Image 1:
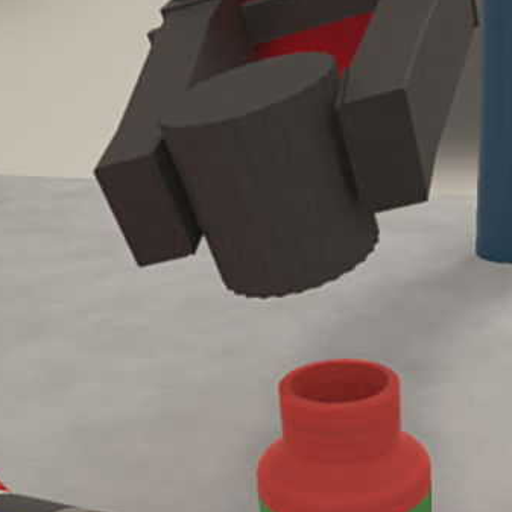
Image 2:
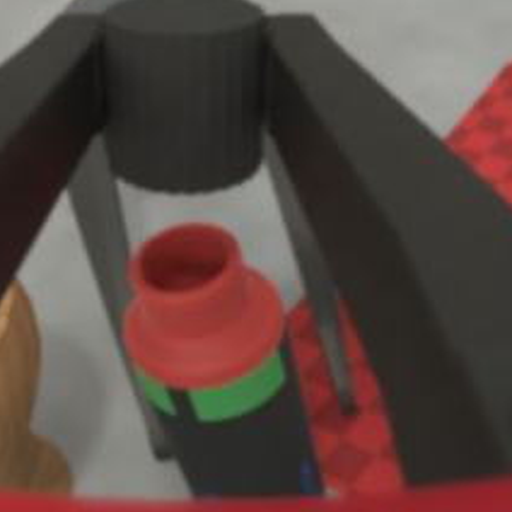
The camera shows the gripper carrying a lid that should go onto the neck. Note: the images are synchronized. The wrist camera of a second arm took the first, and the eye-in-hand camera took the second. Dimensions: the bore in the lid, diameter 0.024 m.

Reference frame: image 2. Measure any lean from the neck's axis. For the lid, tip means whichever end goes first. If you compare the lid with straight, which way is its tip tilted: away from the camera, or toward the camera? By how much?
Toward the camera, 10 degrees

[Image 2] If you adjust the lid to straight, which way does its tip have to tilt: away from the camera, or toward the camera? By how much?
Away from the camera, 10 degrees

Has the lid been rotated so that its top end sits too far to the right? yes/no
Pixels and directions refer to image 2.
yes

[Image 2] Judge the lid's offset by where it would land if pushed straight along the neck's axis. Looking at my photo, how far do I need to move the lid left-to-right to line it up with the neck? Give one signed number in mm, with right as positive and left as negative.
-6 mm

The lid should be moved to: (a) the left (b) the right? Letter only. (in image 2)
a

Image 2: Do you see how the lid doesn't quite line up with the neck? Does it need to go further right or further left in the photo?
It needs to go further left.
